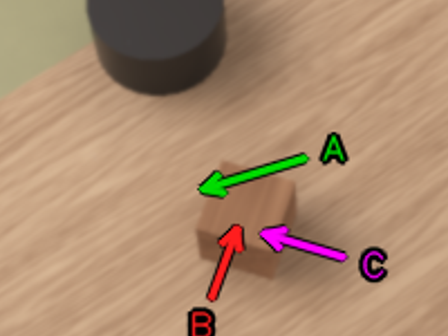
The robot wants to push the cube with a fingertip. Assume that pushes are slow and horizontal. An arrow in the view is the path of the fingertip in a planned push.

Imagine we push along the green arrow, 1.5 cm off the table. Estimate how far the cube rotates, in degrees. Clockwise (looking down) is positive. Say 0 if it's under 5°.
-32

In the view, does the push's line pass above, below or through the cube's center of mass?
Above it

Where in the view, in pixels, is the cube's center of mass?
[247, 220]

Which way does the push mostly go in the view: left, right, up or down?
left

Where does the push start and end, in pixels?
From [304, 158] to [203, 189]
